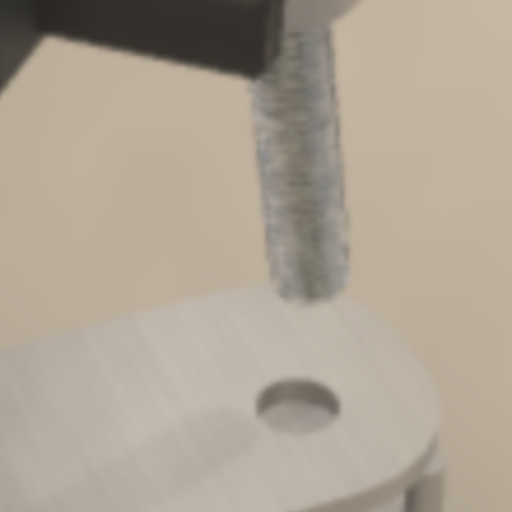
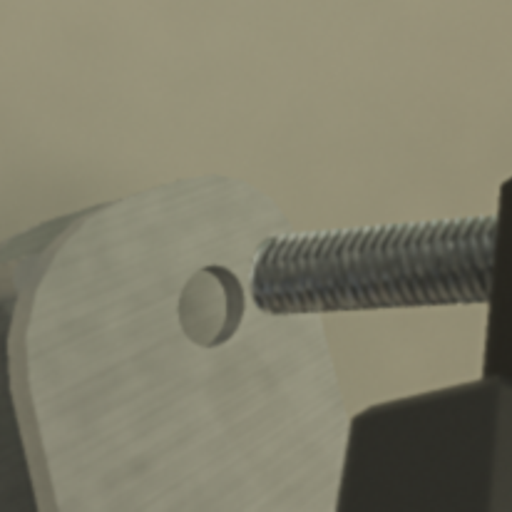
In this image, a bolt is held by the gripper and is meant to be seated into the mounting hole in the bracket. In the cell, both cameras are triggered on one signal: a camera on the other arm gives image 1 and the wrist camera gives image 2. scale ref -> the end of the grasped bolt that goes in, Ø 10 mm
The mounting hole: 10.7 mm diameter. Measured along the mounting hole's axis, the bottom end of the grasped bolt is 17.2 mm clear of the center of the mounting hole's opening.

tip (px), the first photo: (310, 277)
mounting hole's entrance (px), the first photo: (297, 406)
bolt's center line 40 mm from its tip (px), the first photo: (287, 26)
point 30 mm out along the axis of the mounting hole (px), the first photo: (299, 212)
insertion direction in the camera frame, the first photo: [-0.02, 0.83, 0.56]
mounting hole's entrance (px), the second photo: (212, 305)
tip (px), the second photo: (273, 274)
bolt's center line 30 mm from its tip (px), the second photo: (477, 259)
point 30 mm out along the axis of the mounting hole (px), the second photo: (370, 272)
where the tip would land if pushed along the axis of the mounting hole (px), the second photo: (186, 293)
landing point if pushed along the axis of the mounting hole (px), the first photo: (308, 384)
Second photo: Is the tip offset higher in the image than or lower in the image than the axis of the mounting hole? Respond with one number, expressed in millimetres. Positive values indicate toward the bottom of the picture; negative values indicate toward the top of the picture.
-2.3
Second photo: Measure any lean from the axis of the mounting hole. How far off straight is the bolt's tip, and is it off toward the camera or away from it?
8°, toward the camera
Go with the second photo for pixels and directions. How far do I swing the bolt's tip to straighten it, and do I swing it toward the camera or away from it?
8°, away from the camera
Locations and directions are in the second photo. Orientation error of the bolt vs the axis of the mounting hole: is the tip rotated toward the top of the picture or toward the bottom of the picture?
up
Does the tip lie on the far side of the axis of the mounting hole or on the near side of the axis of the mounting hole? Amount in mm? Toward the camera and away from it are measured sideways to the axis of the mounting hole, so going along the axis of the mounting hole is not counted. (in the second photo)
near side, 3.8 mm
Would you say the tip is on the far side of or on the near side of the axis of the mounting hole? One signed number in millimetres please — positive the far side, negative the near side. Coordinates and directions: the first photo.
4.3
